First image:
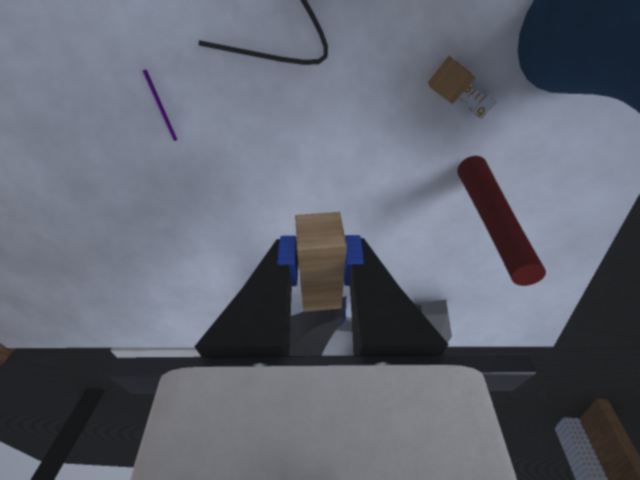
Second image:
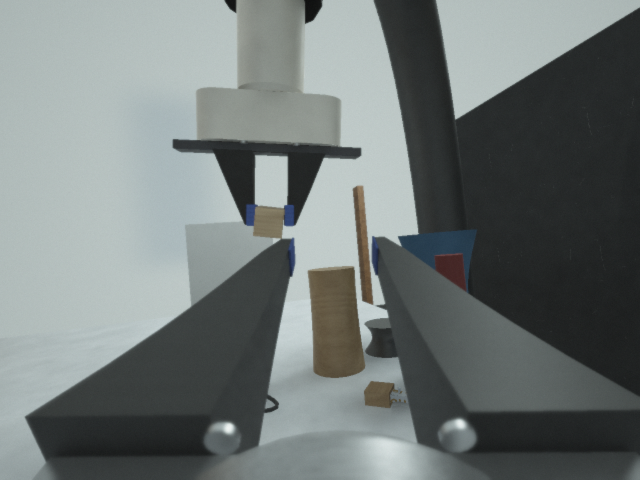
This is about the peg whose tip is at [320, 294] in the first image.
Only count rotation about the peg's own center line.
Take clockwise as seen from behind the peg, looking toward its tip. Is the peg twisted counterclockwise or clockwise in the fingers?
counterclockwise

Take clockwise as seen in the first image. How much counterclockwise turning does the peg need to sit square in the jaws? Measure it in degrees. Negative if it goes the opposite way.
-5.2
